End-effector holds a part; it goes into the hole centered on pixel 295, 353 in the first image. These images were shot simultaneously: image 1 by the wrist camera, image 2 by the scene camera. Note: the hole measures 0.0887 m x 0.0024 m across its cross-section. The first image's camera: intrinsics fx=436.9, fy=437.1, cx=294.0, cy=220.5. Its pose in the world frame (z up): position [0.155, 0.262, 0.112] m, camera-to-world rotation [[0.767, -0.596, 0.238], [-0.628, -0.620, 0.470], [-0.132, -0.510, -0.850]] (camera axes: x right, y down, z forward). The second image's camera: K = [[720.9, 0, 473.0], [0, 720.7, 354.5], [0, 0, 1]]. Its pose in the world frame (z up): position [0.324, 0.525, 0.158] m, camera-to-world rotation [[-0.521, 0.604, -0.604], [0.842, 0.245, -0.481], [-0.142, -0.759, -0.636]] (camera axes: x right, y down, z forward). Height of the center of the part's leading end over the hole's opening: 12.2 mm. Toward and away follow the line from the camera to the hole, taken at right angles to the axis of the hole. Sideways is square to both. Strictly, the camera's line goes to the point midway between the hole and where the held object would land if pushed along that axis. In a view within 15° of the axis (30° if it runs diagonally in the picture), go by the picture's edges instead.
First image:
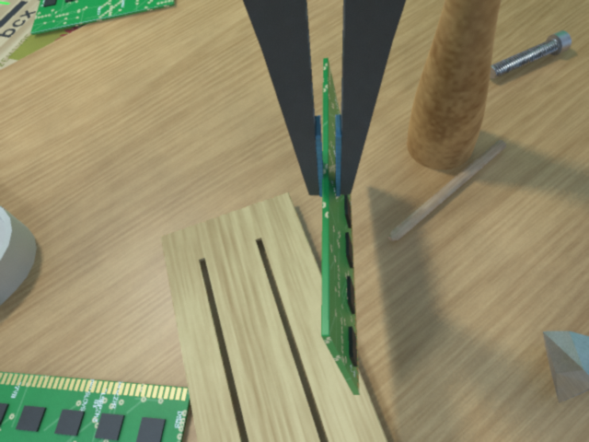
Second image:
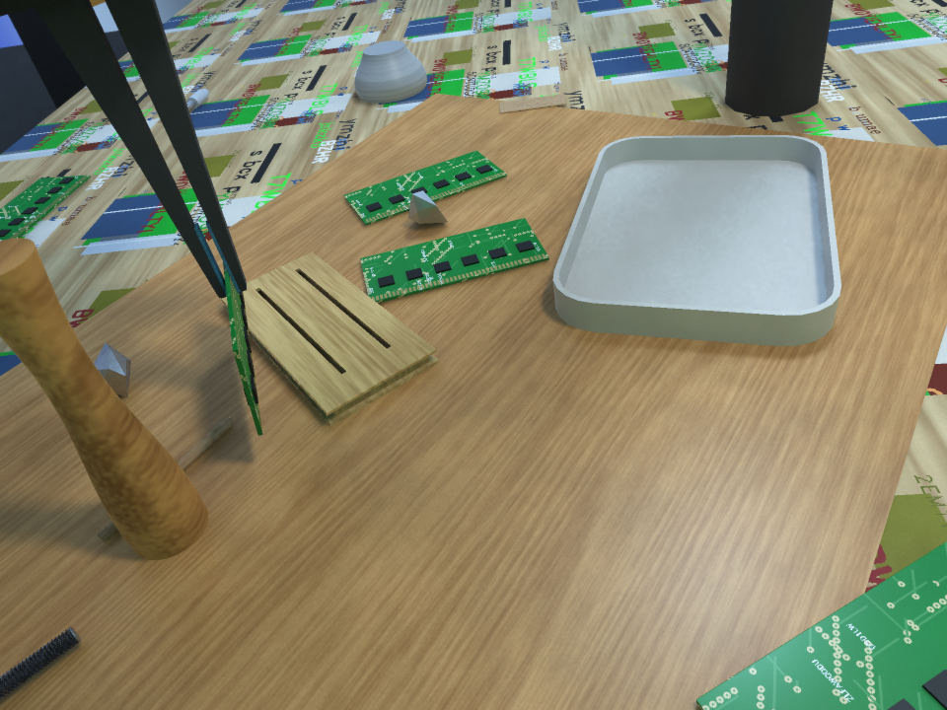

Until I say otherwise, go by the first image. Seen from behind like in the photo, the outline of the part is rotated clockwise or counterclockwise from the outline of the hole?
clockwise
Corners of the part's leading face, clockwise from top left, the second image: [239, 295], [243, 294], [262, 430], [257, 431]
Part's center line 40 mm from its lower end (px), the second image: [227, 275]
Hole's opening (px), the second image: [296, 326]
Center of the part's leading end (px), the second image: [249, 356]
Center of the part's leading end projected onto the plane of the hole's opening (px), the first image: [351, 267]

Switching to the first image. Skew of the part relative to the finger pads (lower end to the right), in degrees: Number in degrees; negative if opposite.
10
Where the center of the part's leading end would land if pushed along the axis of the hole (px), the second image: [259, 378]

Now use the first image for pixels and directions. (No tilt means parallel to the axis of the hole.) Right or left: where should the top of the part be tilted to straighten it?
right

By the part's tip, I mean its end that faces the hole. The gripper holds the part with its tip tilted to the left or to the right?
The tip is tilted to the right.
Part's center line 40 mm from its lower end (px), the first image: [326, 168]
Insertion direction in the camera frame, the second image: [0.14, 0.76, 0.64]

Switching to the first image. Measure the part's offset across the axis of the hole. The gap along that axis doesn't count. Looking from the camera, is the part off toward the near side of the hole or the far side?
Far side
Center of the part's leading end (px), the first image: [351, 251]
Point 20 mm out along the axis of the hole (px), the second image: [282, 290]
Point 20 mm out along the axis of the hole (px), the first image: [286, 334]

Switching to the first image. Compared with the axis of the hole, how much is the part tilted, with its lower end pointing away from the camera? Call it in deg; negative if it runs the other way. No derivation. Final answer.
-7

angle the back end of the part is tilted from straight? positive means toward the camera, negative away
-7°

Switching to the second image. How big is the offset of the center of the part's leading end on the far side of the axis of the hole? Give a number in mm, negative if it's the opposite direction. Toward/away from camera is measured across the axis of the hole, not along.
-26.1

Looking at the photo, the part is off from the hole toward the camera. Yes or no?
Yes
